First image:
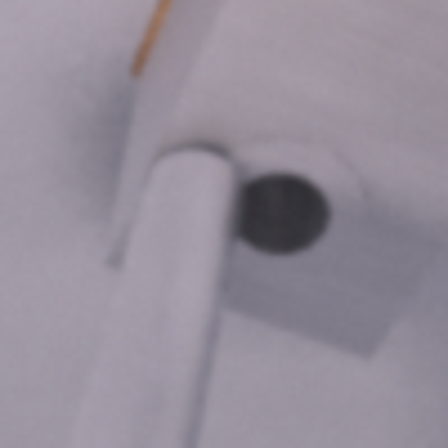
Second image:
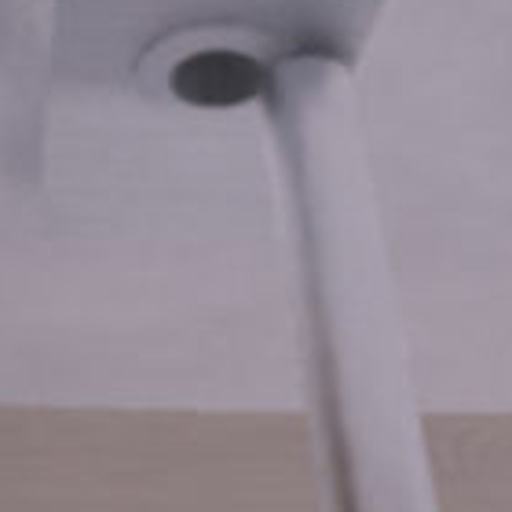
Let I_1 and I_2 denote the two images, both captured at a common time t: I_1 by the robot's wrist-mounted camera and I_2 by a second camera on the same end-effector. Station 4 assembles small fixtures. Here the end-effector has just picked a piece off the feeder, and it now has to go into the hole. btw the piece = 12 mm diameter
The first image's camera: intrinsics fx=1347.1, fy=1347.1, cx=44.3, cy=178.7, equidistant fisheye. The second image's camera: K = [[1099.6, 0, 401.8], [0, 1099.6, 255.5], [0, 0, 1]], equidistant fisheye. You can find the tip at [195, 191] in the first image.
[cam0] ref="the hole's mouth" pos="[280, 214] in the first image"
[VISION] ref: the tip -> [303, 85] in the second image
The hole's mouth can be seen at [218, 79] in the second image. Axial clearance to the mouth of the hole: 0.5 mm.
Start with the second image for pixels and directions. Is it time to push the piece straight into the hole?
No. Swing the piece's tail end 4 degrees left, pivoting on its tip. Shift the piece 10.8 mm left and 1.8 mm closer to the camera. Then guide it straight in.
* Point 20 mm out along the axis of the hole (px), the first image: [278, 316]
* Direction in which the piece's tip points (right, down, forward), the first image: [0.22, -0.54, 0.81]
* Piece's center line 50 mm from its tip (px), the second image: [371, 463]
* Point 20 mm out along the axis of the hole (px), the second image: [223, 218]
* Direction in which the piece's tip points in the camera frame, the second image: [-0.18, -0.88, 0.45]
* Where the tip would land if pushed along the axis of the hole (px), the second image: [303, 82]
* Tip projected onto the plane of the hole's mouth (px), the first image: [196, 189]
